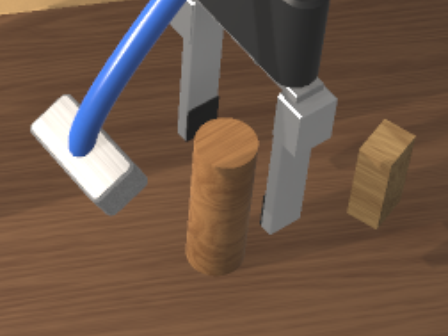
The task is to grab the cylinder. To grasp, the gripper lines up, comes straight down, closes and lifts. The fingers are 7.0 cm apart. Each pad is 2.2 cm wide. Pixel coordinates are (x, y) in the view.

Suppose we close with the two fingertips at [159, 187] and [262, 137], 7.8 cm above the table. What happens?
It's held firmly, and lifts cleanly.
